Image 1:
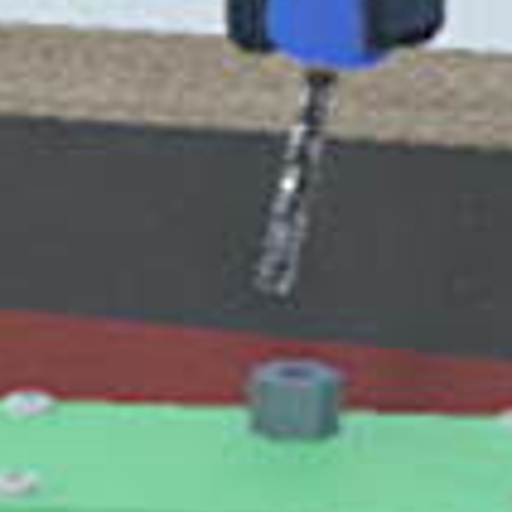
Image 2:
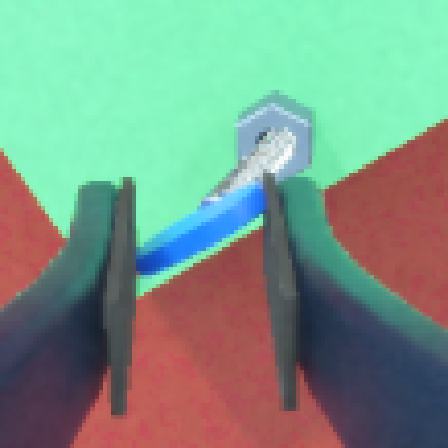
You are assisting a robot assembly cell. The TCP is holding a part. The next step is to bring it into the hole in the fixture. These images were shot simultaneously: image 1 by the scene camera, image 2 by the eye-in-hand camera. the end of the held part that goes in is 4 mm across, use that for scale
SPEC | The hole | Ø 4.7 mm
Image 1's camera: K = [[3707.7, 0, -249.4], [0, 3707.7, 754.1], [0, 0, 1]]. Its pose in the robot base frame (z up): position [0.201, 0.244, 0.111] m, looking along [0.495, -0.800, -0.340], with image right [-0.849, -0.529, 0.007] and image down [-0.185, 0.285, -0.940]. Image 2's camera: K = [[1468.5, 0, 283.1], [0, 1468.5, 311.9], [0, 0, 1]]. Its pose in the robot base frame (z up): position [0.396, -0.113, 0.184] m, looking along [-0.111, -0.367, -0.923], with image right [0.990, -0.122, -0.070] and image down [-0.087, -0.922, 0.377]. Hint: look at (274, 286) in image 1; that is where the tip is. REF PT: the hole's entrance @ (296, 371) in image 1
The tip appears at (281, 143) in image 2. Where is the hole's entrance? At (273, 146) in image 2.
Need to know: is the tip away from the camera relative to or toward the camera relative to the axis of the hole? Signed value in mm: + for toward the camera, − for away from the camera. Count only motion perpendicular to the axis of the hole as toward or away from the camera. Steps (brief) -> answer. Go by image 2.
Image 2: tip at (281, 143), hole at (273, 146)
Image 1: tip at (274, 286), hole at (296, 371)
Let g be the gap along the axis, d the offset away from image 2's camera, and s the offset to the right in image 2
s ≈ 0.9 mm
In image 2 it looks -0.6 mm out along the axis: 0.28 g + 0.96 d - 0.01 s = -0.6
In image 1 it looks 10.0 mm out along the axis: 0.97 g + 0.17 d + 0.17 s = 10.0
Solving: g = 10.8 mm, d = -3.8 mm
Answer: 3.8

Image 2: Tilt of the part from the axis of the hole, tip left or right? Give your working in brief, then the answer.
Tip at (281, 143)
30 mm back along its center line: (208, 221)
If it were straight, that would be at (260, 223)
The difference has a component of 50.8 px left
At about 9.84 px/mm, that's 50.8 / 9.84 = 5.2 mm
Its back end leans asin(5.2 / 30) = 10° that way, so its tip points right
Answer: right

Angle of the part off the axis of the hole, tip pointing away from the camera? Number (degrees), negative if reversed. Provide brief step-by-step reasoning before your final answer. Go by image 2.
Tip at (281, 143)
30 mm back along its center line: (208, 221)
If it were straight, that would be at (260, 223)
The difference has a component of 13.1 px away from the camera
At about 9.27 px/mm, that's 13.1 / 9.27 = 1.4 mm
Its back end leans asin(1.4 / 30) = 3° that way, so its tip points toward the camera
Answer: -3
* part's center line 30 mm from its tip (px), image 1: (327, 42)
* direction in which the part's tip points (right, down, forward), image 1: [-0.15, 0.89, 0.44]
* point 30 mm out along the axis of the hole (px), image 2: (252, 221)
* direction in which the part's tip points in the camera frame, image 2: [0.25, -0.37, 0.90]
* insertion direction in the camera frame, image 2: [0.07, -0.38, 0.92]
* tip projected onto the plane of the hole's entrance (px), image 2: (287, 120)
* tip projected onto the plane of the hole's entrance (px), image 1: (269, 374)

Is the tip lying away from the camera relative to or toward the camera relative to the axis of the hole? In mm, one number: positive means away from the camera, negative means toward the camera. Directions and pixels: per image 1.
-2.0
